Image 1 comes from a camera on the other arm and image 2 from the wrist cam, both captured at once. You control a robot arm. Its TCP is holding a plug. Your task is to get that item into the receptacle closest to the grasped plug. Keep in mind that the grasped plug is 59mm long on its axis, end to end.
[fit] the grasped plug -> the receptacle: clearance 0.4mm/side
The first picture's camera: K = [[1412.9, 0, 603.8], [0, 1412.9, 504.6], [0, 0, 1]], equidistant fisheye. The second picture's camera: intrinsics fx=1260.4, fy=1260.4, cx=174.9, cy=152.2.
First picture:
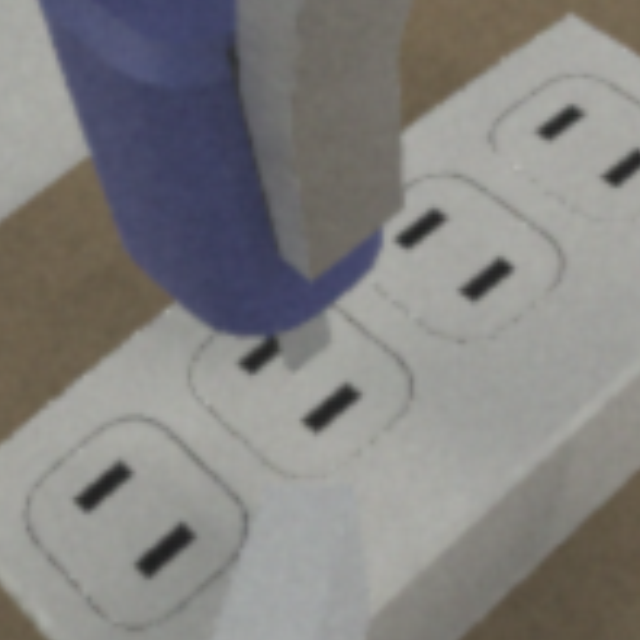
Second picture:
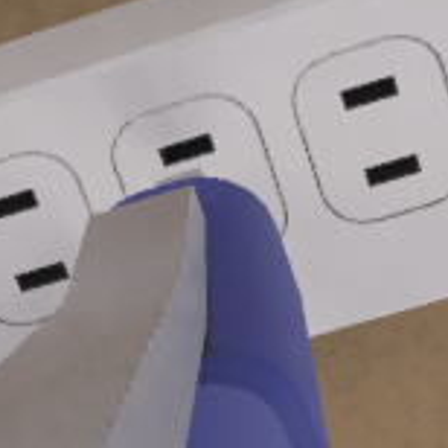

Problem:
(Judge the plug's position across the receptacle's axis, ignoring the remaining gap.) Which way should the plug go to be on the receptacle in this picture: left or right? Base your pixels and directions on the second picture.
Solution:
right
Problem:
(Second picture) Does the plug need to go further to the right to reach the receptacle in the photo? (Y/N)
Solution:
Y
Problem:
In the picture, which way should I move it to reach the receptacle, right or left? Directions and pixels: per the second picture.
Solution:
right
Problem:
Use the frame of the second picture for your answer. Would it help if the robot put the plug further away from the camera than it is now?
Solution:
Yes
